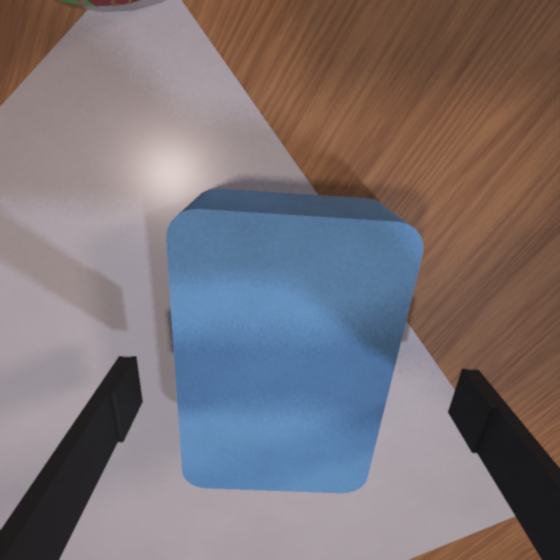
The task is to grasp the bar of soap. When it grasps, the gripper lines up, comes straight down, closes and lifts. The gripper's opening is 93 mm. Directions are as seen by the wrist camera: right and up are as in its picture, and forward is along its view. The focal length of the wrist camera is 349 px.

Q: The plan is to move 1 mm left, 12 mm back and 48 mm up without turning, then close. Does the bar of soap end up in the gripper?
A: Yes

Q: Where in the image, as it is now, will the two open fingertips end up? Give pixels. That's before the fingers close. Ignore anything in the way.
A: (116, 204) and (472, 222)

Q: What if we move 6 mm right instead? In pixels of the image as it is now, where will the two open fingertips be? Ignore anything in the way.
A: (162, 379) and (475, 390)

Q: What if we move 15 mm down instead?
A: (140, 430) and (453, 440)

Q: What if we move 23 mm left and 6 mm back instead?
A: (48, 385) and (383, 397)
